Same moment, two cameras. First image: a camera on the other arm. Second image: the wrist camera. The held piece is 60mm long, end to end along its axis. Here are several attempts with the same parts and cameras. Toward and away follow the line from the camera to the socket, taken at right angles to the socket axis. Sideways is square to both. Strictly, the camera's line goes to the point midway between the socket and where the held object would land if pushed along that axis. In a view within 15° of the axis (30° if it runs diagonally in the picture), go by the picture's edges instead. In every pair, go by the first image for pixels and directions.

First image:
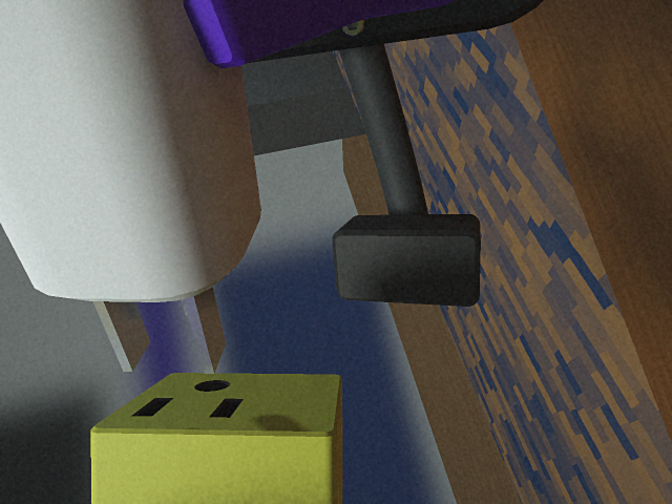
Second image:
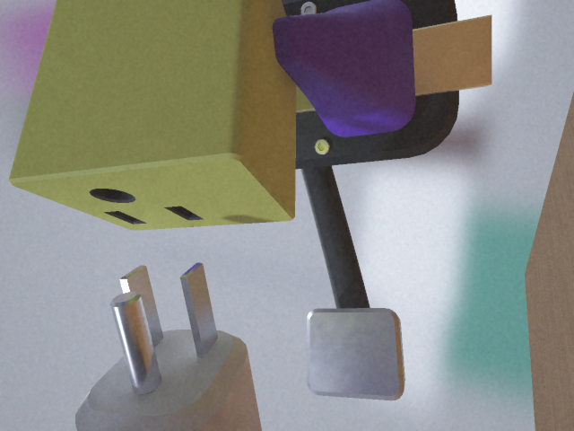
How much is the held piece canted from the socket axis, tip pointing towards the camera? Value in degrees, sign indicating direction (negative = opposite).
-30.3
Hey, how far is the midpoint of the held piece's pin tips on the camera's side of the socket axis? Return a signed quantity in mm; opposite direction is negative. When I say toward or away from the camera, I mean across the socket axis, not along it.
+5
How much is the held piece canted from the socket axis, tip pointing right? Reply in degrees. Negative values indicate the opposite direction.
+11.0
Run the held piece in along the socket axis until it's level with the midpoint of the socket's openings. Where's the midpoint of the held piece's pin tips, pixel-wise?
(188, 407)

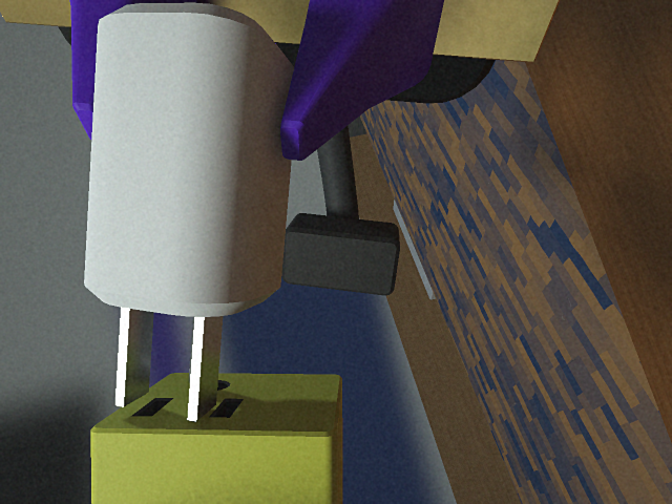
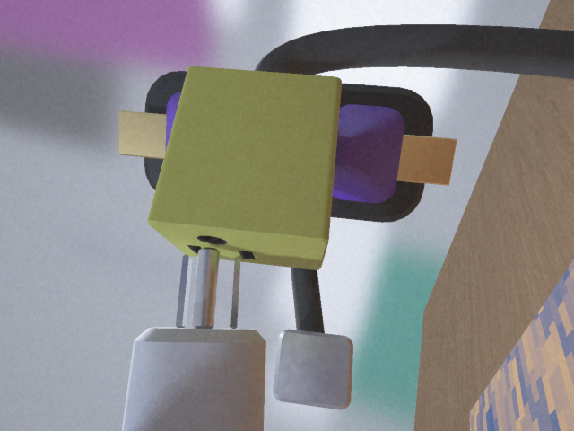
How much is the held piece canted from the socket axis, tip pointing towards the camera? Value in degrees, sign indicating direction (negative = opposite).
-4.9
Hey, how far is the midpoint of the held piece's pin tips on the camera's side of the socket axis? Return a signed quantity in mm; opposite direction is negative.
+2
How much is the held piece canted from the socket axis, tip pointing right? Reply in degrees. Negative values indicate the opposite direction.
-4.3
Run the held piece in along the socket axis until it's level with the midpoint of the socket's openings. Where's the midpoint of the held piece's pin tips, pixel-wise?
(184, 401)

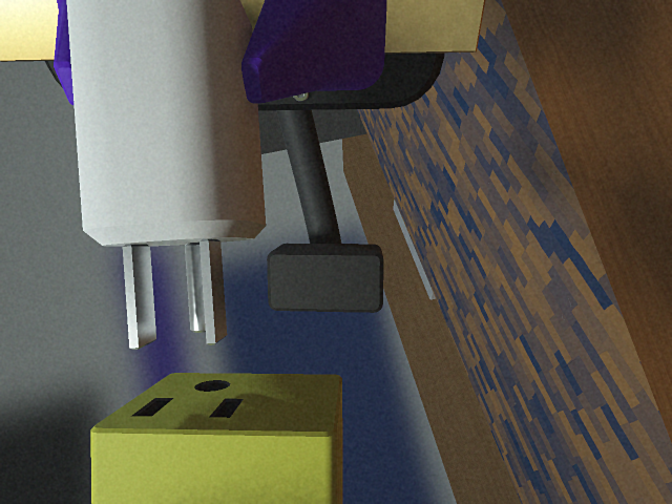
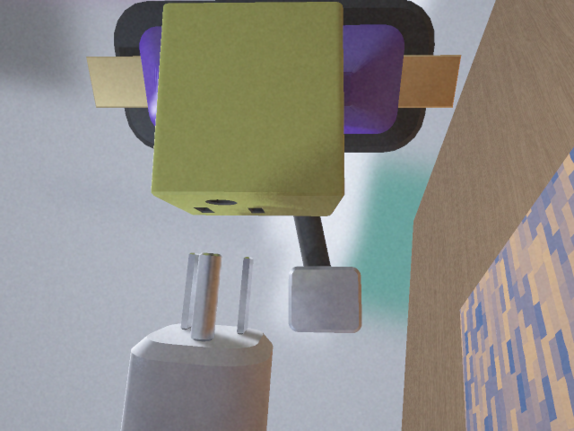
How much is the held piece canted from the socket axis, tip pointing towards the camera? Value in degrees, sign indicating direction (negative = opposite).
+1.4
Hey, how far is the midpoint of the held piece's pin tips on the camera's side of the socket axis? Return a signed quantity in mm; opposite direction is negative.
-1
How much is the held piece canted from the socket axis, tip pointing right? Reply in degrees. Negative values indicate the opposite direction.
+3.3
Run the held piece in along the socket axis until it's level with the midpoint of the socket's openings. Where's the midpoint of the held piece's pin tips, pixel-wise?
(192, 396)

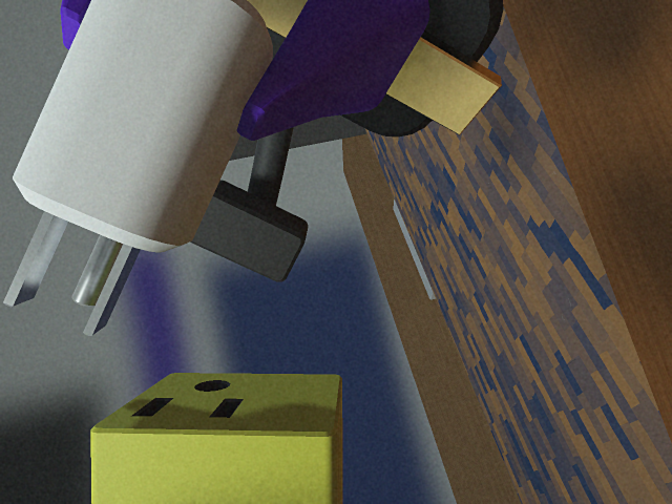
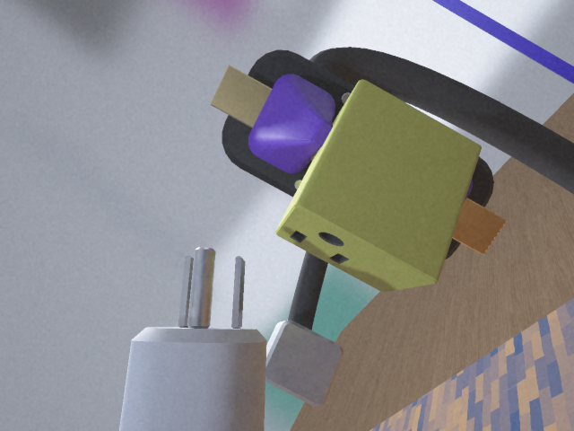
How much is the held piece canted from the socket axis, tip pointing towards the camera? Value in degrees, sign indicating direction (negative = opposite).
-12.1
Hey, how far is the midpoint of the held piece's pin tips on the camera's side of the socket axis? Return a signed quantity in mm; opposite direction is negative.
-11
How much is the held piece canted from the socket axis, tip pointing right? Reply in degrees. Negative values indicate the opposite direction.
-22.4
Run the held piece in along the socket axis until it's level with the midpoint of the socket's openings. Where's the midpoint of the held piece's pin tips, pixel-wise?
(71, 395)

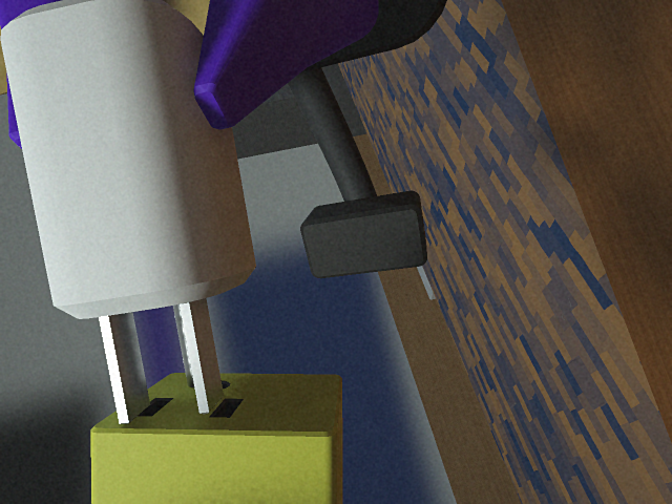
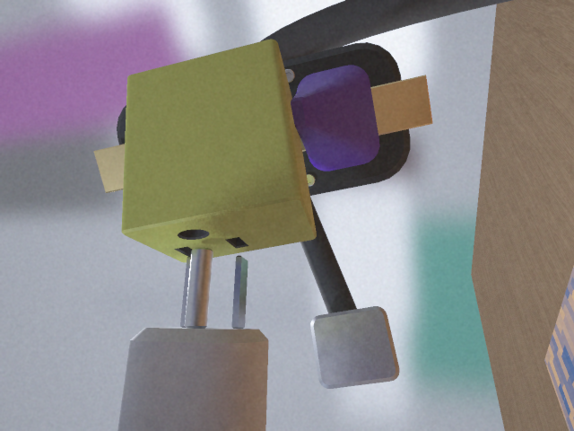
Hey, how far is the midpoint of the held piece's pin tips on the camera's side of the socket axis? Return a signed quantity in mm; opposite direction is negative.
+5
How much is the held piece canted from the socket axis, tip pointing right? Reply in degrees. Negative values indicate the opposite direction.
+9.3
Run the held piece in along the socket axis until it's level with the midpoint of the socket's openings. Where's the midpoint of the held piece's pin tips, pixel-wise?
(188, 407)
